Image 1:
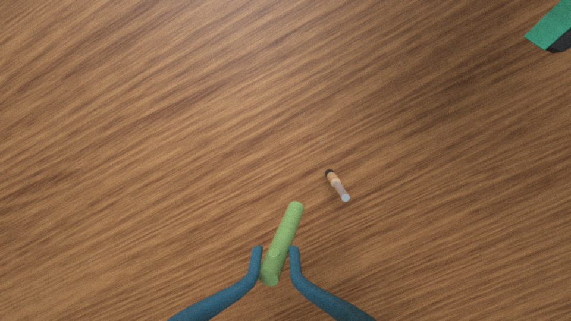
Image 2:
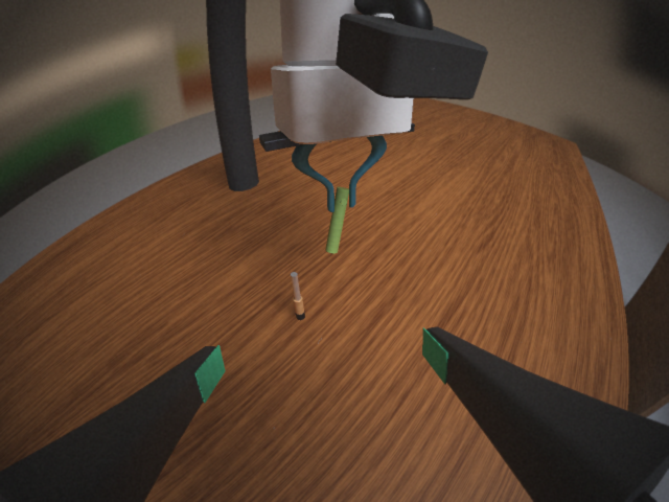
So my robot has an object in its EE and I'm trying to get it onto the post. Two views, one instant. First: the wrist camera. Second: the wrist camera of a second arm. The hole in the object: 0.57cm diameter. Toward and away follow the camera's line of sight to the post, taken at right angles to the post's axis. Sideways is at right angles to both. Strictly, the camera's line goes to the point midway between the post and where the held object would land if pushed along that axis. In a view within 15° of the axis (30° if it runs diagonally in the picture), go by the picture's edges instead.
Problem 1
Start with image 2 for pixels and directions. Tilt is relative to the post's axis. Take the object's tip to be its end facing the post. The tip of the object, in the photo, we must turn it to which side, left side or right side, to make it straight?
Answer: right

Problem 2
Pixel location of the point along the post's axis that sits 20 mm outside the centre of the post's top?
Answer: x=291, y=254

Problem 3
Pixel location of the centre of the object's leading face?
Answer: x=331, y=251

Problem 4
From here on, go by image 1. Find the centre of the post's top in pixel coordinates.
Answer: x=345, y=197

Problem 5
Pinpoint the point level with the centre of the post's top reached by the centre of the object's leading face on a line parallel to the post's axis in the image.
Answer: x=295, y=200

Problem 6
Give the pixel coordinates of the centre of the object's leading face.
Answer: x=296, y=207

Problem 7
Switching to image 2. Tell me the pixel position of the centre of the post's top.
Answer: x=293, y=274

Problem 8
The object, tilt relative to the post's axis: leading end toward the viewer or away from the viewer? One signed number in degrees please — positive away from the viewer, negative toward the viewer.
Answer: -16

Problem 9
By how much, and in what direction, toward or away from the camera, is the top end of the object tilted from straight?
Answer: 16° away from the camera

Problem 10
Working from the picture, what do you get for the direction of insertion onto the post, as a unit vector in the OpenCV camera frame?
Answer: [0.01, 0.77, 0.64]

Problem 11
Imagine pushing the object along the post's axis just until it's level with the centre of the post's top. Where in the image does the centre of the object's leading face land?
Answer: x=331, y=261

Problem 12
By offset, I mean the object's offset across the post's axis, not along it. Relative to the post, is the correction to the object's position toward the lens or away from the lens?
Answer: Toward the lens

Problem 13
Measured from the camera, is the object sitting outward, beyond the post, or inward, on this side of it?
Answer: Outward

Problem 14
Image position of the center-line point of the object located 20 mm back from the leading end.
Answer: x=335, y=226
